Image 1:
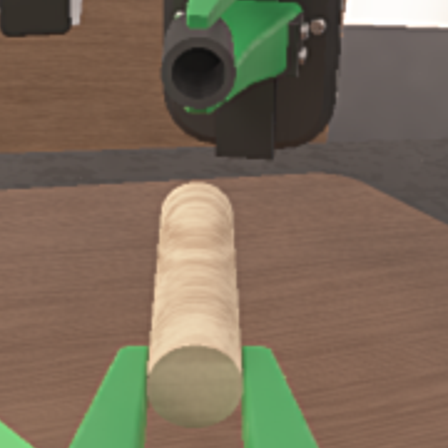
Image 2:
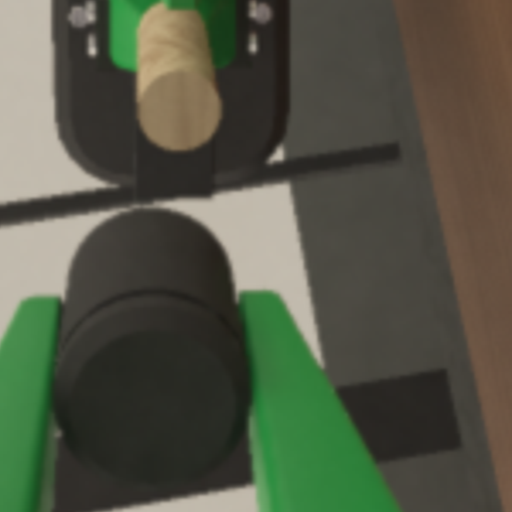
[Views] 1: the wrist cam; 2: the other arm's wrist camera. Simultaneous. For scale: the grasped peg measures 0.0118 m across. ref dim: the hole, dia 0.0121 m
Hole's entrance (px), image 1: [198, 73]
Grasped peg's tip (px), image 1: [196, 215]
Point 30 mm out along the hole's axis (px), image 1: [198, 118]
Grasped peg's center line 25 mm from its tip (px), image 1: [196, 287]
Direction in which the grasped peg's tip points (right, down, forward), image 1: [-0.04, -0.34, 0.94]
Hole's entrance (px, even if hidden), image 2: [150, 286]
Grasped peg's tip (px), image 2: [179, 110]
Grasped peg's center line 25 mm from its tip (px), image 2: [175, 68]
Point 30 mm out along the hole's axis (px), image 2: [148, 190]
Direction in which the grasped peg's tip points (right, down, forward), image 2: [0.04, 0.19, -0.98]
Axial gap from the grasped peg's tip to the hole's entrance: 65.7 mm
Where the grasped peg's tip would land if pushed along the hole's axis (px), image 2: [196, 285]
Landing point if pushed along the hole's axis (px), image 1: [198, 93]
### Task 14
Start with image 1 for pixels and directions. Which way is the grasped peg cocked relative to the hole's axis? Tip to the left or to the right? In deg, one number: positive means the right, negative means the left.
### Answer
0
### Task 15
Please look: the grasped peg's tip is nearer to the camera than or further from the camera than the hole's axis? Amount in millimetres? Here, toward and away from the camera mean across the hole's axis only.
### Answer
4.6 mm further
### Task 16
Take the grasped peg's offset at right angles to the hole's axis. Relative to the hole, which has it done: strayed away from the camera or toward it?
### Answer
away
